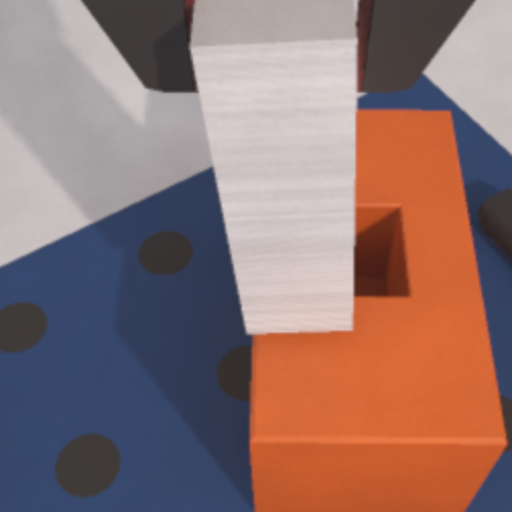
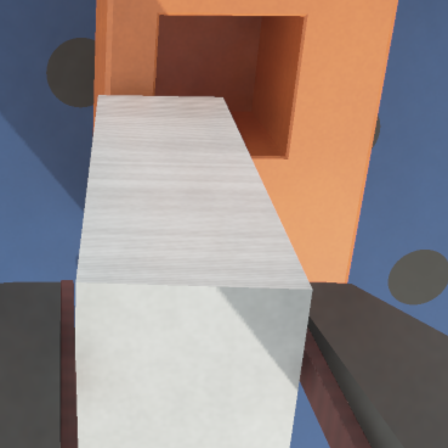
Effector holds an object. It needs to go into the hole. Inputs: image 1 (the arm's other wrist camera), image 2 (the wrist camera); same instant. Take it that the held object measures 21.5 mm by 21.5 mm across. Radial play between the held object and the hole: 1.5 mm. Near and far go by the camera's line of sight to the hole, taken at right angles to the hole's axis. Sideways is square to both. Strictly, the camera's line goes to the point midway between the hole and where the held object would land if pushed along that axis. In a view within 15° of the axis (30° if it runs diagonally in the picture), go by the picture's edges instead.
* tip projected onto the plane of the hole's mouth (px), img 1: (298, 292)
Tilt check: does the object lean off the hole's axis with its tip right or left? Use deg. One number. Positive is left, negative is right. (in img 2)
-3
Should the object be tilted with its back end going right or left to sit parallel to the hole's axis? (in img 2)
right
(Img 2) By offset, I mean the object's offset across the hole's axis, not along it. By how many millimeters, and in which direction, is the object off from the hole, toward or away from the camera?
4.4 mm away from the camera
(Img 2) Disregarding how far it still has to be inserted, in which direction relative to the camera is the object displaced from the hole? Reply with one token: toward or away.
away
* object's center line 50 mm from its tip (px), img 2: (171, 274)
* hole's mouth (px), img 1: (349, 248)
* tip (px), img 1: (298, 287)
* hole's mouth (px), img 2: (225, 88)
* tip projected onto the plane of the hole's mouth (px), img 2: (155, 152)
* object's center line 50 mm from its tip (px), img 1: (284, 122)
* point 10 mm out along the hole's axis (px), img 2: (236, 103)
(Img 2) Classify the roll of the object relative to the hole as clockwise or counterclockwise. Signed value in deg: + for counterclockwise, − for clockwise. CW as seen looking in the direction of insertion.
0
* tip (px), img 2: (157, 156)
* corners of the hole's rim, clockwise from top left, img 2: (159, 15), (305, 16), (286, 156), (151, 155)
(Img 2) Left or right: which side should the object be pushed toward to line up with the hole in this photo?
right
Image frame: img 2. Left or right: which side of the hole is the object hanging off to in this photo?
left
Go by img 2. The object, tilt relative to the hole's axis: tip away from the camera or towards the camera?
away
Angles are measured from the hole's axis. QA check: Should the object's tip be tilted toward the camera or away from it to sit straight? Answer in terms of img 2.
The tip should be tilted 3° toward the camera.
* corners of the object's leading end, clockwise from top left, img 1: (249, 248), (347, 244), (352, 330), (247, 333)
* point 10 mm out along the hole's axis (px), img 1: (353, 222)
